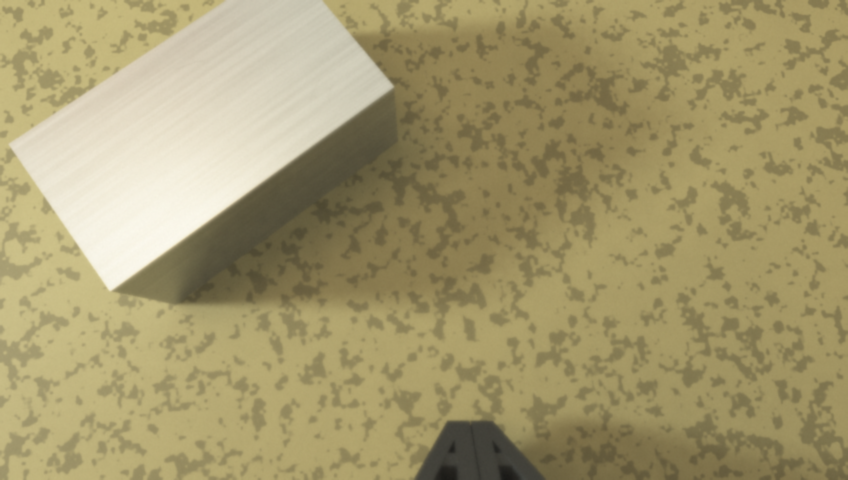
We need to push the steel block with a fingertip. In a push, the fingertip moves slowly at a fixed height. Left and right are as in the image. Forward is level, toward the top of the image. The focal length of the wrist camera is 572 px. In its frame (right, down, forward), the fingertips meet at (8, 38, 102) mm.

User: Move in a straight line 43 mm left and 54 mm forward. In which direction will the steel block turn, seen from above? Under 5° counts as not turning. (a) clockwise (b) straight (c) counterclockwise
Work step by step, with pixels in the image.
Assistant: The push goes from (468, 454) to (246, 164).
In the image, it goes mostly up.
The center of mass is at (228, 142). Projected to the push's height, it's at (239, 155).
The push's line passes through the center of mass.
Pushing up, through the center of mass, slides it with almost no turn.
Answer: b

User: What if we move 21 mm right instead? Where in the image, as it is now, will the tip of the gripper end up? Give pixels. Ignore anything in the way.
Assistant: (586, 454)

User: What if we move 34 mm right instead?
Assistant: (659, 453)
